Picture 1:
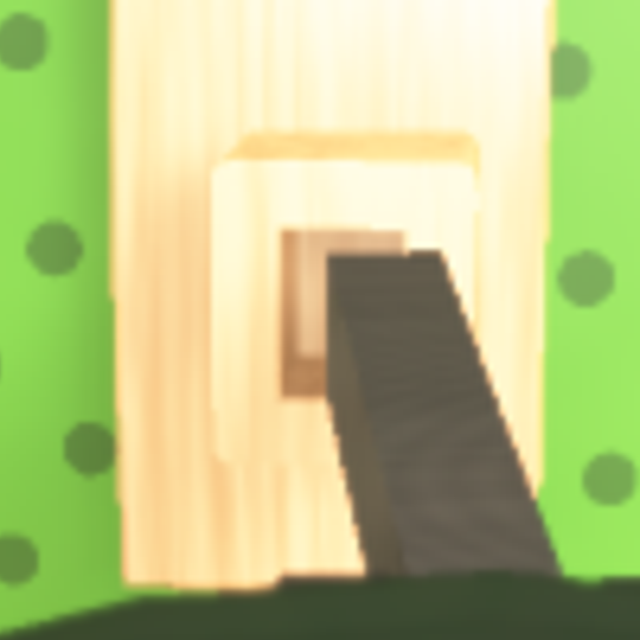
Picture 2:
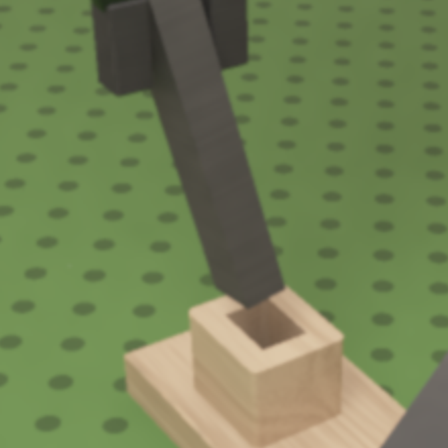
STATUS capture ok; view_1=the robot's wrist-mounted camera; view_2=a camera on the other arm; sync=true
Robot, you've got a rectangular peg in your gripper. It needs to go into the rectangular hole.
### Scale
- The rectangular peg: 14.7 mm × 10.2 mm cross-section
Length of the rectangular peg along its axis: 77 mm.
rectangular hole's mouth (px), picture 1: [341, 315]
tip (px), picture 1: [384, 328]
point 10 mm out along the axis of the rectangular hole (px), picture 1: [333, 338]
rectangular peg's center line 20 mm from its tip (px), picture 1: [411, 424]
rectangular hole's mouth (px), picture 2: [265, 323]
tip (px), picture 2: [250, 289]
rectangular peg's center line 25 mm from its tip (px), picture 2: [220, 191]
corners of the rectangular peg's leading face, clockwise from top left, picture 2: [215, 288], [252, 269], [286, 289], [248, 309]
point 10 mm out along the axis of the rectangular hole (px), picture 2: [265, 288]
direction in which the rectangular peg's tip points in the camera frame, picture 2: [0.18, 0.81, 0.56]
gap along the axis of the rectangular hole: 12.4 mm
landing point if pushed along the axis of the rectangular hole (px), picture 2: [251, 333]
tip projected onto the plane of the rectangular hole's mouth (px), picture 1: [391, 300]
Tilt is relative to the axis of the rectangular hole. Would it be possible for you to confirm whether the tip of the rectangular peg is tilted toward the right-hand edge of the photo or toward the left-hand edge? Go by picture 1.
It is tilted toward the left-hand edge.
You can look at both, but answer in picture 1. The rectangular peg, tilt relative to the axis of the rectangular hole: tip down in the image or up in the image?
up
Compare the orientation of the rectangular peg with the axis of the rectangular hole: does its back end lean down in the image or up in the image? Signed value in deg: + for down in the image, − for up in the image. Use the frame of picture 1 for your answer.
11.3
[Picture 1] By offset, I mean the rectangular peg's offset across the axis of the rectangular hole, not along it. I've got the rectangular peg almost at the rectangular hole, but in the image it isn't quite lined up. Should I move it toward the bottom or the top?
bottom
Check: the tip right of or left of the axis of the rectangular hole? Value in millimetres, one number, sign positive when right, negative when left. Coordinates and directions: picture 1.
4.8
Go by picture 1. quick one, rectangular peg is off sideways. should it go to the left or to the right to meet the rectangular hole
to the left
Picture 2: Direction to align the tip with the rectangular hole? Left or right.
right
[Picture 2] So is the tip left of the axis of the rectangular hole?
yes
